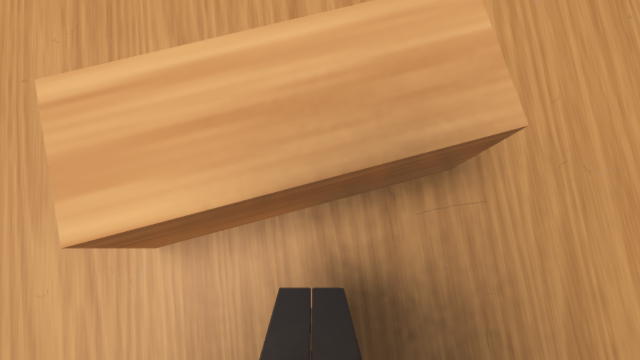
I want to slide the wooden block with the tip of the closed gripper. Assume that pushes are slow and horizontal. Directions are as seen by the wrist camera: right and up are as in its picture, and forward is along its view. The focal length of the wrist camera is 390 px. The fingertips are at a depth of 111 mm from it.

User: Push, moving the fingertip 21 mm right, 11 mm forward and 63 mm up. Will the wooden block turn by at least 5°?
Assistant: Yes.
